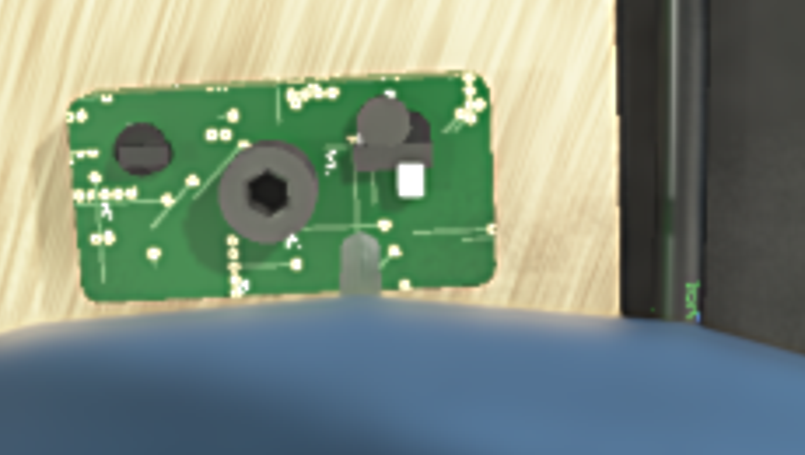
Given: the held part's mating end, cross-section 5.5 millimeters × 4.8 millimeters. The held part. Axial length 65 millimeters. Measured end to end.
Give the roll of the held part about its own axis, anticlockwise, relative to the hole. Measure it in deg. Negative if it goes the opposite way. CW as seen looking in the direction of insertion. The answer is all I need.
-2.8
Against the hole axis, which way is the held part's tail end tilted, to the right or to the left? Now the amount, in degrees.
Right, 1.1 degrees
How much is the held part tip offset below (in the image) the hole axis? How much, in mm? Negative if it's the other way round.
6.3
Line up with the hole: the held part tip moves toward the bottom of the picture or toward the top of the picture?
Up
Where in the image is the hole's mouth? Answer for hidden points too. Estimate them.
(267, 195)
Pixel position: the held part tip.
(360, 250)
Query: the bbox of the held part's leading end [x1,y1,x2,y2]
[342, 231, 378, 269]
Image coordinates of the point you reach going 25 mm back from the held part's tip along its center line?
(360, 292)
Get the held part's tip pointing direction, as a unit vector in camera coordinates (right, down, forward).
[0.00, -0.25, 0.97]
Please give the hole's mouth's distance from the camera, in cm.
20.9 cm
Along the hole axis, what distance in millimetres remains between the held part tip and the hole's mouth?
Hard to tell when looking along the axis: about 0 to 20 mm. A side view would settle it.
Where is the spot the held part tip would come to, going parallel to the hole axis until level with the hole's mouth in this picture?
(361, 241)
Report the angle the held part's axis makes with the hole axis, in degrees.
1.1 degrees
